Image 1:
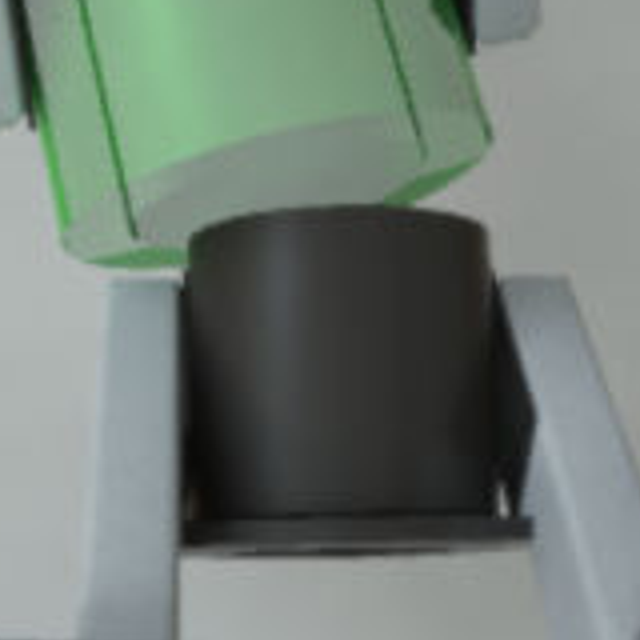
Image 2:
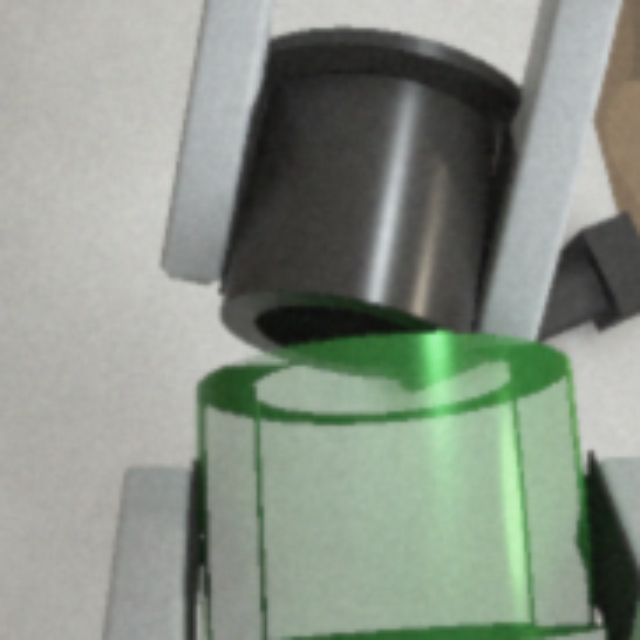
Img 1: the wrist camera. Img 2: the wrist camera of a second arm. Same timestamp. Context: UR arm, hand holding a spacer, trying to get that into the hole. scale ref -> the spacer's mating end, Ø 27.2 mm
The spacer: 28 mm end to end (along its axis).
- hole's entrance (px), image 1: [280, 198]
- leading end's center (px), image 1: [339, 242]
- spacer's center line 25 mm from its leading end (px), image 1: [342, 517]
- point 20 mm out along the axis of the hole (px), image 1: [334, 408]
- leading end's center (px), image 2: [342, 338]
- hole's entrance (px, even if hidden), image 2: [383, 384]
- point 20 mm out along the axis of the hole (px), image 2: [371, 211]
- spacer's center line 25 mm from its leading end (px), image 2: [379, 134]
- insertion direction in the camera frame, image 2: [0.03, 0.89, -0.45]
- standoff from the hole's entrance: 5.4 mm
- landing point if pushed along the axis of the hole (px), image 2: [344, 386]
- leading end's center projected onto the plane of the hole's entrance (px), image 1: [324, 187]
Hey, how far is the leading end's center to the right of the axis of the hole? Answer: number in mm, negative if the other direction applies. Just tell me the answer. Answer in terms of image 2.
-4.1
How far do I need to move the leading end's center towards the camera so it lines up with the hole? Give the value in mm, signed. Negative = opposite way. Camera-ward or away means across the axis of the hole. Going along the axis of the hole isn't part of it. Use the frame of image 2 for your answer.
-0.6
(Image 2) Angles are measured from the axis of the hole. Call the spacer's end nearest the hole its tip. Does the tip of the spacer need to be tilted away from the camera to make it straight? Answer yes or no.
yes
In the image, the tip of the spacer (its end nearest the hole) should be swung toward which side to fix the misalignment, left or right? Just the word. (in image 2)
right
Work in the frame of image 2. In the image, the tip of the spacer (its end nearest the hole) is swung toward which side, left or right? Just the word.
left
